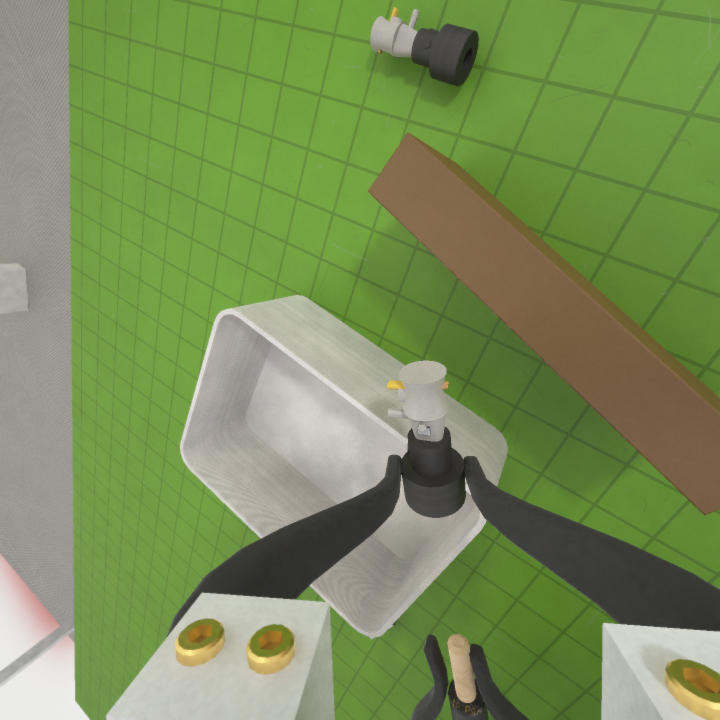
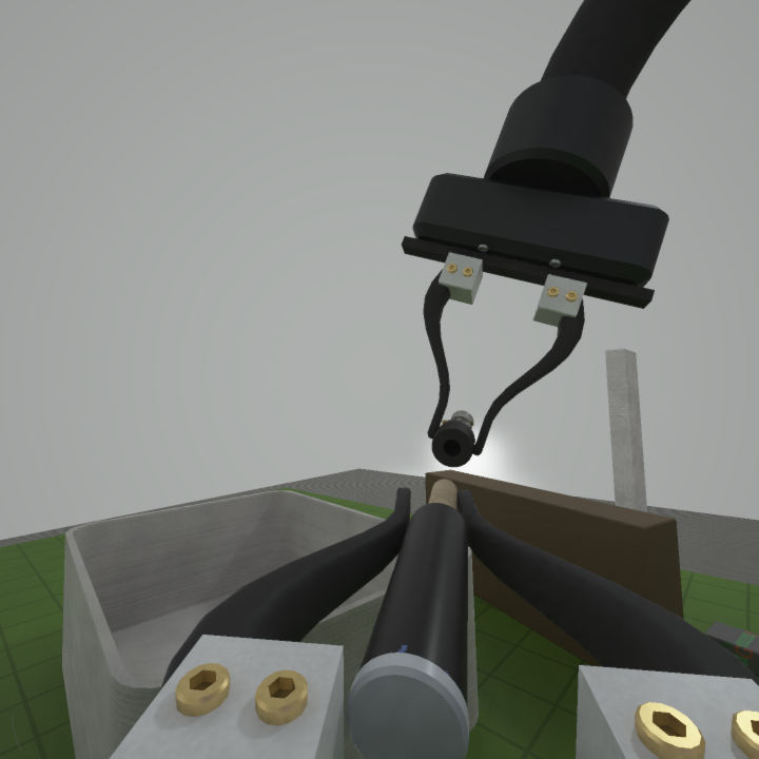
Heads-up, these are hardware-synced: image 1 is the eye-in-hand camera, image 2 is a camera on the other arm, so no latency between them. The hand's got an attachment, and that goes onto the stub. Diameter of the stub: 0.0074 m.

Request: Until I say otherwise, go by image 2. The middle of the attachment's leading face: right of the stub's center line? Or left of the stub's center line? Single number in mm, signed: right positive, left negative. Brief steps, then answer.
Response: Leading end at (451, 448), stub at (445, 489)
Gap along the axis ≈ 61.5 mm
Pushed straight on, it lands at (443, 497)
Its miss has a component of 0.3 px left
Scale that way ≈ 3.41 px/mm
Offset = 0.3 / 3.41 = 0.1 mm
Answer: -0.1
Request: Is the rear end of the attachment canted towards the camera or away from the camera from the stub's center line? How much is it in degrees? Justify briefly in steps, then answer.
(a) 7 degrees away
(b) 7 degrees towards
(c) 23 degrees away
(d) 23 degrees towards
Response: Leading end at (451, 448)
30 mm back along its center line: (459, 428)
If it were straight, that would be at (454, 434)
The difference has a component of 6.6 px towards the camera
At about 1.91 px/mm, that's 6.6 / 1.91 = 3.5 mm
Its rear end leans asin(3.5 / 30) = 7° that way, so its leading end points away from the camera
Answer: b
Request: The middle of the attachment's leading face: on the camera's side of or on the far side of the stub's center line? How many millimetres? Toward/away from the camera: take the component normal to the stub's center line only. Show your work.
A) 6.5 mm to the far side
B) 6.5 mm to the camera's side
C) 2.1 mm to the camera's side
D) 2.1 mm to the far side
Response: Image 2: leading end at (451, 448), stub at (445, 489)
Image 1: leading end at (434, 493), stub at (457, 641)
Let g be the gap along the axis, d the offset away from image 2's camera, and s the offset to the right in image 2
s ≈ -0.1 mm
In image 2 it looks 18.3 mm out along the axis: 0.33 g - 0.94 d = 18.3
In image 1 it looks 36.7 mm out along the axis: 0.57 g + 0.81 d - 0.16 s = 36.7
Solving: g = 61.4 mm, d = 2.1 mm
Answer: D
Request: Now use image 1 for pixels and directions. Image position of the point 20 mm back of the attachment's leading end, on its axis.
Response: (429, 443)
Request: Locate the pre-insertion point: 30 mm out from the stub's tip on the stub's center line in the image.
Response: (447, 577)
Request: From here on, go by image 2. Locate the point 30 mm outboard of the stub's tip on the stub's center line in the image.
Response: (449, 462)
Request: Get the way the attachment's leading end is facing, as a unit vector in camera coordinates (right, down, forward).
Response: [-0.31, 0.16, -0.94]
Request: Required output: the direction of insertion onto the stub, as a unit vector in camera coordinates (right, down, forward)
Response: [-0.23, 0.06, -0.97]
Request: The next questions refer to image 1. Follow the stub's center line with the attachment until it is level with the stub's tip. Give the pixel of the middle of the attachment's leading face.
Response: (457, 634)
